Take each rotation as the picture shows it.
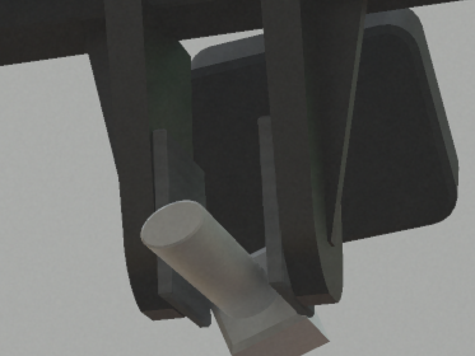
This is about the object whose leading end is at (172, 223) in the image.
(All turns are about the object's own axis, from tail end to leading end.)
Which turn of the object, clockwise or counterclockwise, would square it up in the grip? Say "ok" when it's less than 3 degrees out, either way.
Clockwise

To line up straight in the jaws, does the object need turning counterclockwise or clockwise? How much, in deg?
Clockwise, 21 degrees
